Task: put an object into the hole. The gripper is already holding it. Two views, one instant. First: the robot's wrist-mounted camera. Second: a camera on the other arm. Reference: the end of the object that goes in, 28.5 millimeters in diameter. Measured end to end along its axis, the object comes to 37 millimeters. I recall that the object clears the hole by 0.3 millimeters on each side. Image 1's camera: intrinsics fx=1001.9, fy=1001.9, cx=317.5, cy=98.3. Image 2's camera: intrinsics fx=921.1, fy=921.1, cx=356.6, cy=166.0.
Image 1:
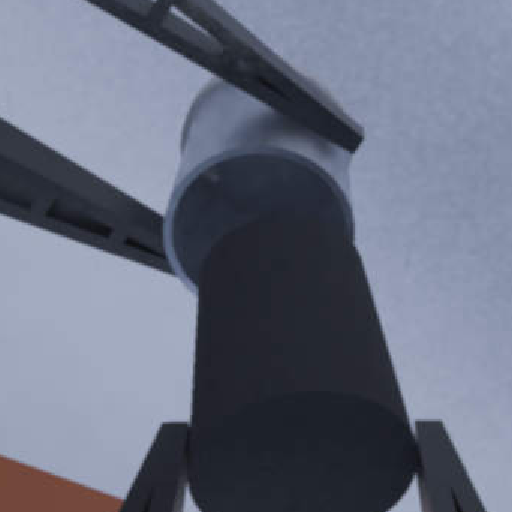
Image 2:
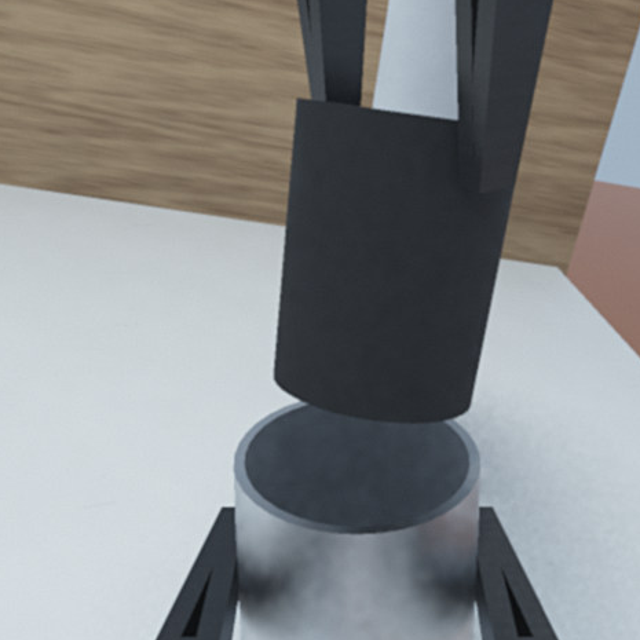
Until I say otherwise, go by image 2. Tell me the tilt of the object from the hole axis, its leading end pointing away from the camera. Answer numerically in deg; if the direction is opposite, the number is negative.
-12
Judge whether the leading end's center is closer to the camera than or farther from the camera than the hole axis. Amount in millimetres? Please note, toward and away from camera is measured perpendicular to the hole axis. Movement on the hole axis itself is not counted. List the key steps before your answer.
Image 2: leading end at [371, 386], hole at [357, 454]
Image 1: leading end at [281, 280], hole at [259, 234]
Let g be the gap along the axis, d the offset away from image 2's camera, and s the offset to the right in image 2
s ≈ 1.9 mm
In image 2 it looks 8.7 mm out along the axis: 0.84 g + 0.54 d = 8.7
In image 1 it looks 4.3 mm across the axis (right is positive): 0.89 d - 0.46 s = 4.3
Solving: g = 6.6 mm, d = 5.8 mm
So: Farther, 5.8 mm
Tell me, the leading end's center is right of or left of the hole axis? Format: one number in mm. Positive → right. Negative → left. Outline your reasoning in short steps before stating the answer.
Leading end at [371, 386], hole at [357, 454]
Gap along the axis ≈ 6.6 mm
Pushed straight in, it lands at [371, 430]
Its miss has a component of 14.6 px right
Scale that way ≈ 7.53 px/mm
Offset = 14.6 / 7.53 = 1.9 mm
So: 1.9
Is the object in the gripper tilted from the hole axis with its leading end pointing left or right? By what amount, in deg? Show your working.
Leading end at [371, 386]
30 mm back along its center line: [403, 165]
If it were straight, that would be at [372, 171]
The difference has a component of 31.5 px right
At about 7.78 px/mm, that's 31.5 / 7.78 = 4.0 mm
Its tail end leans asin(4.0 / 30) = 8° that way, so its leading end points left
So: Left, 8 degrees
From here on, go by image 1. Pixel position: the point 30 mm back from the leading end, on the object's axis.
[299, 429]
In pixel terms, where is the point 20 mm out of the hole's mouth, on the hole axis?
[253, 296]
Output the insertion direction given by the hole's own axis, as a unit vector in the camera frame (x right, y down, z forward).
[-0.02, -0.32, 0.95]
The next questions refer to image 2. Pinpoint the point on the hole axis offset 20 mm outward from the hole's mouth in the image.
[357, 312]
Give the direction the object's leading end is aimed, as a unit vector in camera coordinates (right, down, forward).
[-0.14, 0.99, 0.07]
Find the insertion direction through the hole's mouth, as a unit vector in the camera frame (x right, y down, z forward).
[0.00, 0.96, 0.27]
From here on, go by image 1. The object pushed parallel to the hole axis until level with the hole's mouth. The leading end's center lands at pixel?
[282, 260]
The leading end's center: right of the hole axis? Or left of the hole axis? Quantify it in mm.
Right, 4.1 mm
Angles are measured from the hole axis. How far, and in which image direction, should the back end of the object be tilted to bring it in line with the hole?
6° to the left
